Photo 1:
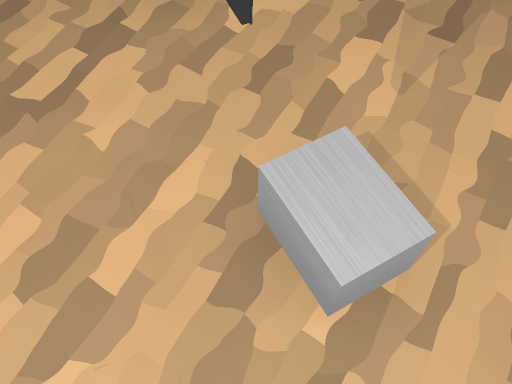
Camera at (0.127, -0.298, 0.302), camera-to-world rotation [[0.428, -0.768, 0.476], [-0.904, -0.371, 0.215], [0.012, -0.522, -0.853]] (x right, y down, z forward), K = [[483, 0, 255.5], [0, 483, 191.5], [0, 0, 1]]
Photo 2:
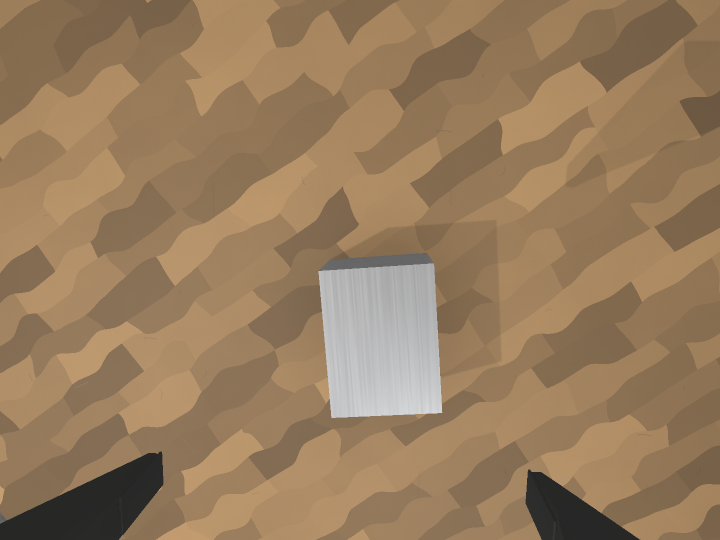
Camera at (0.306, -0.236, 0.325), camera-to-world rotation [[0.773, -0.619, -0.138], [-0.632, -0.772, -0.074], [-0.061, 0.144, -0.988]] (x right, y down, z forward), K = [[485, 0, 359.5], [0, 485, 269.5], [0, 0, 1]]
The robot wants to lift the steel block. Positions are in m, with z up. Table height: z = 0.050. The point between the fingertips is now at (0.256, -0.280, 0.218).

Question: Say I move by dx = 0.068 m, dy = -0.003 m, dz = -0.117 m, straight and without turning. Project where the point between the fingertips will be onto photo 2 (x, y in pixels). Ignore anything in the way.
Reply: (485, 254)

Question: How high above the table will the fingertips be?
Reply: 0.052 m

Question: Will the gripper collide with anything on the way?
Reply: No.

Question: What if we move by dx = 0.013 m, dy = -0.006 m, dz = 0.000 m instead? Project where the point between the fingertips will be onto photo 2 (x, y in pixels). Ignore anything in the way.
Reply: (399, 466)

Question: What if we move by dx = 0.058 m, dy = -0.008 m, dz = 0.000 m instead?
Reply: (564, 356)
